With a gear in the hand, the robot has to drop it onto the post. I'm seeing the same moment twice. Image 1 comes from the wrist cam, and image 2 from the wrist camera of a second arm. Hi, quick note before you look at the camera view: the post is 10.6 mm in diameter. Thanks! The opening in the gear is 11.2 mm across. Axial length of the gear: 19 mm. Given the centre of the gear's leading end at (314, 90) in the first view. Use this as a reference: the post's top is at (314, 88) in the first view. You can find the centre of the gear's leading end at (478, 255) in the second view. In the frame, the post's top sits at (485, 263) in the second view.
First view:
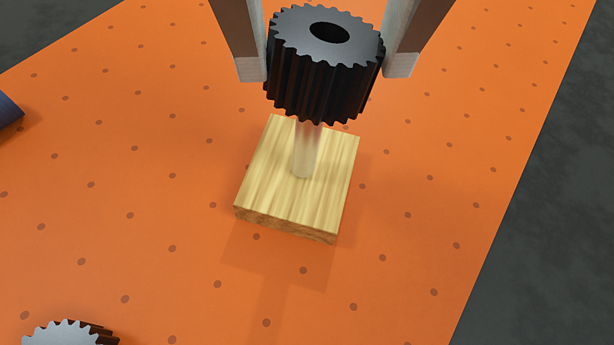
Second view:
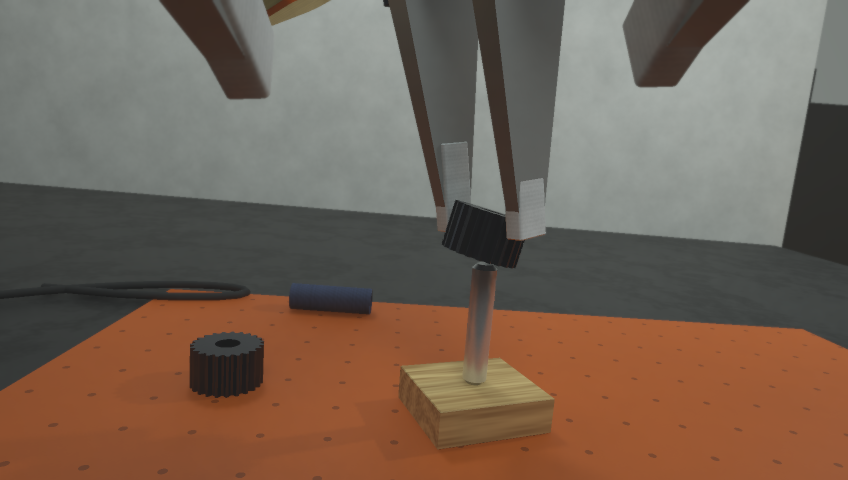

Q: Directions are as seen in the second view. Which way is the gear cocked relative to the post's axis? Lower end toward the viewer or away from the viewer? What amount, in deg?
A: 3 degrees toward
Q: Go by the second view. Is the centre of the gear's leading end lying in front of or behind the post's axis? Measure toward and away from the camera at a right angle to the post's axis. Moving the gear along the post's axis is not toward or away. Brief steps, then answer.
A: The second view: lower end at (478, 255), post at (485, 263)
The first view: lower end at (314, 90), post at (314, 88)
Let g be the gap along the axis, d the offset away from the second view's camera, and s the offset to the right in the second view
s ≈ -3.2 mm
In the second view it looks 3.2 mm out along the axis: 0.98 g + 0.19 d = 3.2
In the first view it looks 0.2 mm across the axis (right is positive): -0.8 d + 0.6 s = 0.2
Solving: g = 3.8 mm, d = -2.6 mm
So: In front
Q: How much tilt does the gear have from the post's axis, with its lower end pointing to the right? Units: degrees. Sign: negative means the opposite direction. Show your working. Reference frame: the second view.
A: Lower end at (478, 255)
10 mm back along its center line: (485, 232)
If it were straight, that would be at (480, 231)
The difference has a component of 5.2 px to the right
At about 2.42 px/mm, that's 5.2 / 2.42 = 2.1 mm
Its upper end leans asin(2.1 / 10) = 12° that way, so its lower end points to the left
So: -12
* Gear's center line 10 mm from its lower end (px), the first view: (322, 62)
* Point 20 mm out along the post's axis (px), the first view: (322, 38)
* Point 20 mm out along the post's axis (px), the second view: (489, 217)
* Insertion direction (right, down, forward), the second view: [-0.08, 0.98, 0.16]
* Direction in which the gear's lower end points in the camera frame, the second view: [-0.30, 0.95, 0.12]
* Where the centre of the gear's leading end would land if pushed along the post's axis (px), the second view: (477, 264)
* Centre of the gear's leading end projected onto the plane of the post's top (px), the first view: (313, 98)
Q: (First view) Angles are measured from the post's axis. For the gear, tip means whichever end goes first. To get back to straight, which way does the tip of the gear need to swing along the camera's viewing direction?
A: Away from the camera
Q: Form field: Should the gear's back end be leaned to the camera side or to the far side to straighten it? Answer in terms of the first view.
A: The back end should be leaned 12° to the camera side.
